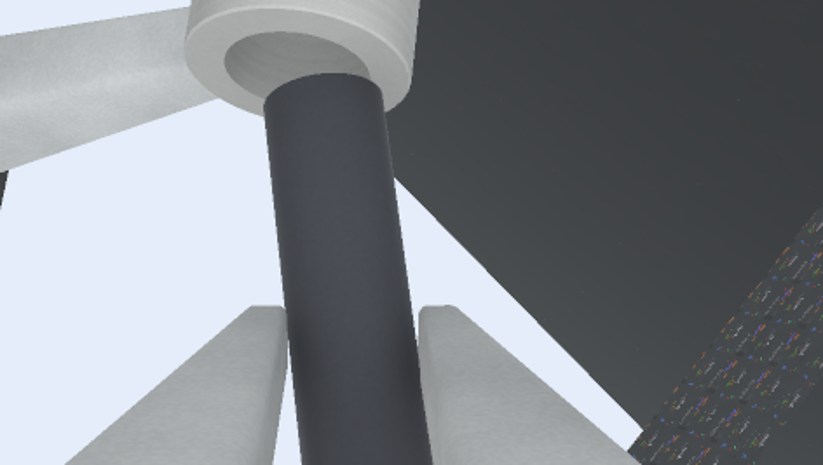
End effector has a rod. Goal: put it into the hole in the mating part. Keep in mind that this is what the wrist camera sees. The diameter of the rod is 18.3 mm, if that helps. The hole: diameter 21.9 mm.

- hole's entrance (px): [297, 72]
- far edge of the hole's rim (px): [293, 106]
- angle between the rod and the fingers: 56°
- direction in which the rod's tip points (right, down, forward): [-0.12, -0.96, 0.27]
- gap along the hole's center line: 2 mm
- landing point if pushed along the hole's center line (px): [324, 90]
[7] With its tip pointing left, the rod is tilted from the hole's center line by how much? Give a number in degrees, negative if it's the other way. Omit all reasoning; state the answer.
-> 13
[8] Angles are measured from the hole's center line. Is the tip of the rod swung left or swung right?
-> It's swung left.
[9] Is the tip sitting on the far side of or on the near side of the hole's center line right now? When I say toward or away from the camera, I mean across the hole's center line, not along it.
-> far side
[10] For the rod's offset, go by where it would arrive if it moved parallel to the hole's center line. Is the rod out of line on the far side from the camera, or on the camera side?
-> On the far side from the camera, 4 mm.
